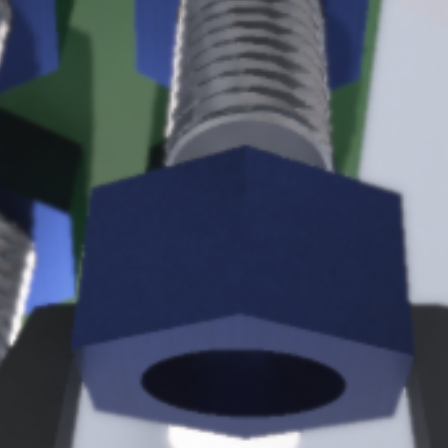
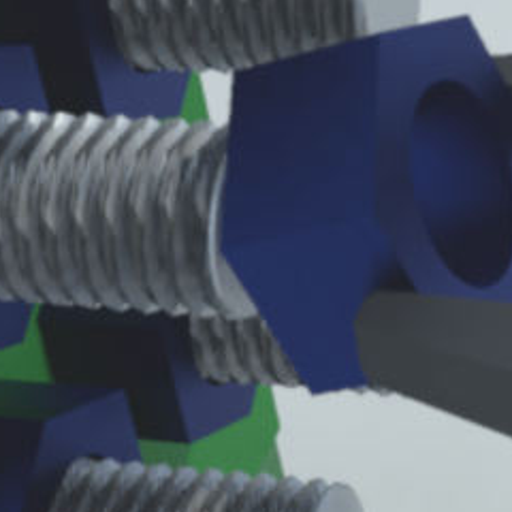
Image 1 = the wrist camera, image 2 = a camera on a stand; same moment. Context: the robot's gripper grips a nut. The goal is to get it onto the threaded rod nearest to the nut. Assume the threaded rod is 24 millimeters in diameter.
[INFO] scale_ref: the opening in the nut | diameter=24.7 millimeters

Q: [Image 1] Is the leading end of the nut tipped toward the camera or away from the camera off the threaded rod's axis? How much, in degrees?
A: Toward, 18 degrees

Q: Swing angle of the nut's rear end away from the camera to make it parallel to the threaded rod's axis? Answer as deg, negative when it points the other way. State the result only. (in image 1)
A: -18

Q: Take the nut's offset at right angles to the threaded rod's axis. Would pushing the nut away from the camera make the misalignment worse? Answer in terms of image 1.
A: Yes

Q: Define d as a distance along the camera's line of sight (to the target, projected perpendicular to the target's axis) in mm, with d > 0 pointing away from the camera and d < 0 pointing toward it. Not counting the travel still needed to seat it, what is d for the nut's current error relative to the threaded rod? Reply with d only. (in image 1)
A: 1.1
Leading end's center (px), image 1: (247, 228)
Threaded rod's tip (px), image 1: (249, 180)
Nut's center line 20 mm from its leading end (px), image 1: (243, 382)
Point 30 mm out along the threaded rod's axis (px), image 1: (247, 365)
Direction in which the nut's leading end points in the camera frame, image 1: [0.02, -0.78, 0.62]
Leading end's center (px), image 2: (318, 217)
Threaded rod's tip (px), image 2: (259, 221)
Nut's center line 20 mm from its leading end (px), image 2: (462, 183)
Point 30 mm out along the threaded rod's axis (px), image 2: (496, 236)
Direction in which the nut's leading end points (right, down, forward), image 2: [-0.88, 0.25, 0.40]
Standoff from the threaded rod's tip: 0.78 cm
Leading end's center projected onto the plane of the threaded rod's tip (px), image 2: (258, 213)
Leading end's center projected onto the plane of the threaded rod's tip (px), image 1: (247, 186)
